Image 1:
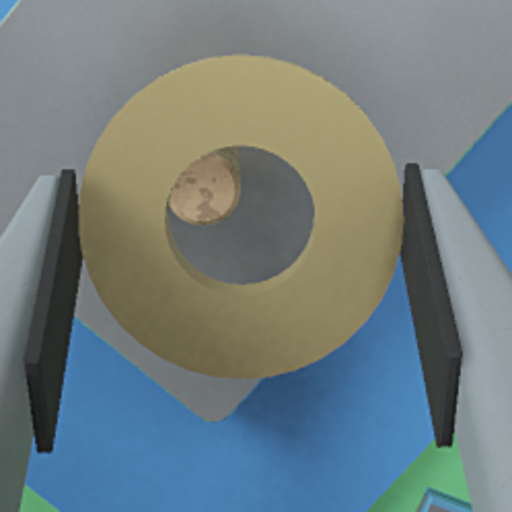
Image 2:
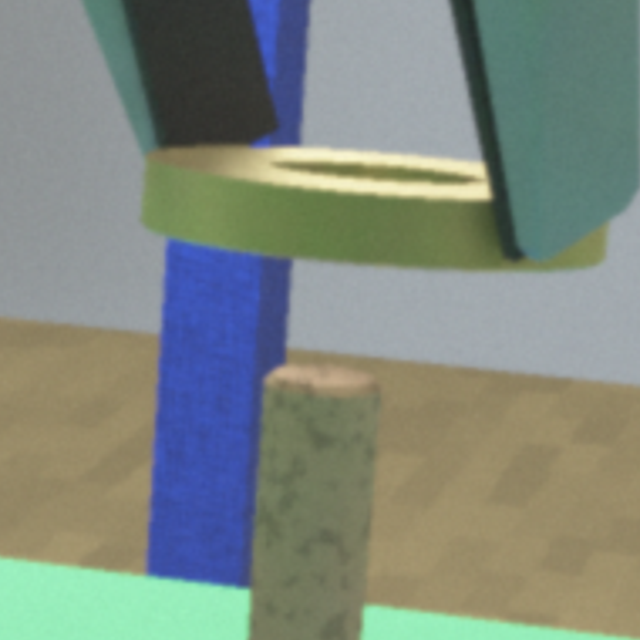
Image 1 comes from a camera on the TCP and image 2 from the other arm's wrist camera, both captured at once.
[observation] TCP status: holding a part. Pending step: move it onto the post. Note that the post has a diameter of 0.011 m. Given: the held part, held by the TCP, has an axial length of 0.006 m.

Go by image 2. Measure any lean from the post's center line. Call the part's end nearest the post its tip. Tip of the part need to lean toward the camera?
No
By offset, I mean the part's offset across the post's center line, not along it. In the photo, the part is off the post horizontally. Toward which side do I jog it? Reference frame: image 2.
The left side
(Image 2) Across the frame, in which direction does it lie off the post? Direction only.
right
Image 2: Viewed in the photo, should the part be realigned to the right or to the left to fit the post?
Left
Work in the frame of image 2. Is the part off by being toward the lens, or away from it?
Toward the lens, 4 mm.
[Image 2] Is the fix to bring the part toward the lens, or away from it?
Away from the lens, 4 mm.
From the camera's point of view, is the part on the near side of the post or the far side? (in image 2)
The near side.
